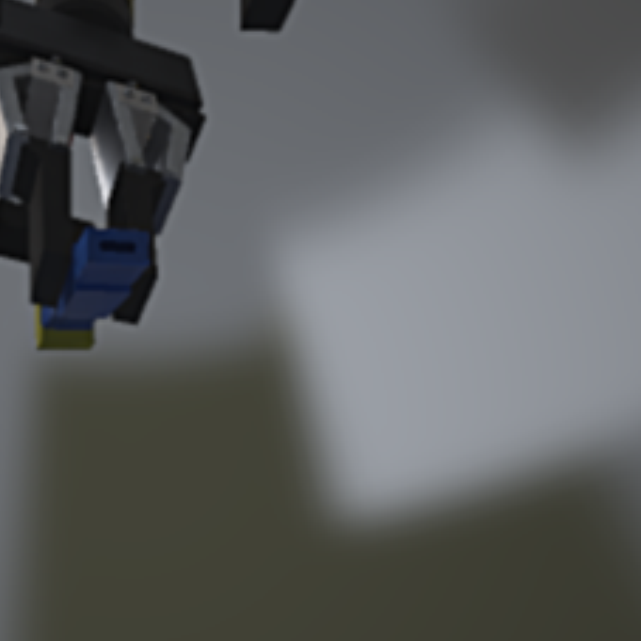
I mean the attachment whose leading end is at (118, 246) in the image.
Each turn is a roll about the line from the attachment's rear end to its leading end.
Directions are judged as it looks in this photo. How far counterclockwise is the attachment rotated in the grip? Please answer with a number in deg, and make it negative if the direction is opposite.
10
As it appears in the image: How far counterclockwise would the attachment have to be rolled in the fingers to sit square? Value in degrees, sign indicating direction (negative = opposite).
-10
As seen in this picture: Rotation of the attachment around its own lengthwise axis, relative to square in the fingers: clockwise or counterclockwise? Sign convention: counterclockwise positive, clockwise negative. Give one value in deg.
10
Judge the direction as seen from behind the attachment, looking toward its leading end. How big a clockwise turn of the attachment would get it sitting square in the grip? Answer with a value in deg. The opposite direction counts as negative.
-10
